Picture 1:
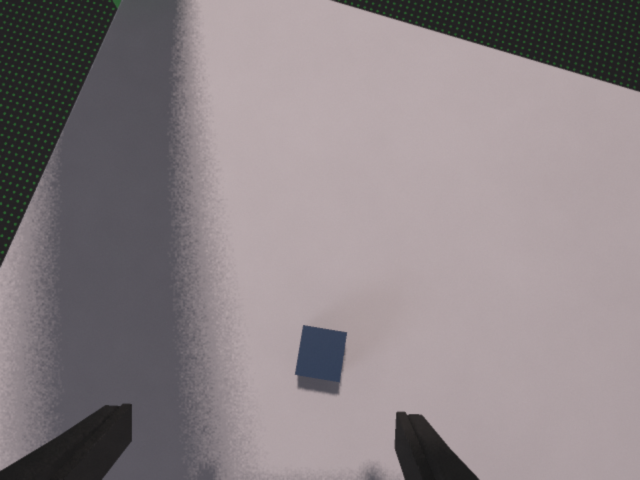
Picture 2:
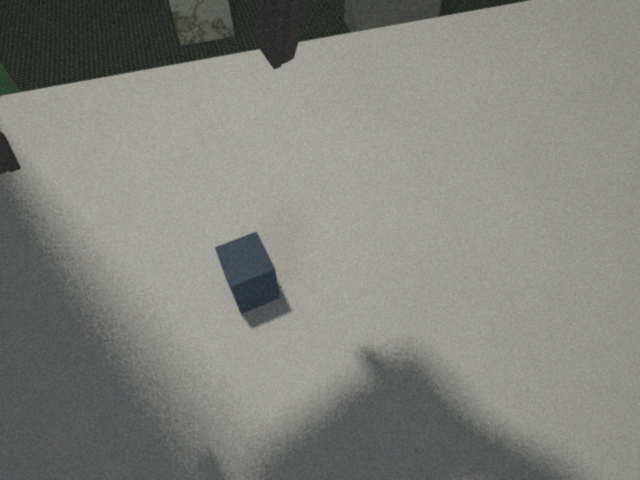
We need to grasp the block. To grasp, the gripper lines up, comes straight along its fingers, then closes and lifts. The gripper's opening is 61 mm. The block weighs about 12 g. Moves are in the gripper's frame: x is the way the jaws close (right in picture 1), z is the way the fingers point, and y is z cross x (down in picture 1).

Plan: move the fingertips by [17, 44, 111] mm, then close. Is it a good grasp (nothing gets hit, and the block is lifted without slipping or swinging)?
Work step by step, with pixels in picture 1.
Open fingertips: [259, 403] and [386, 407]
Their height above the table: 10 mm
Way in: clear.
Between the pads: nothing. They close 9 mm to the side of it.
Answer: No
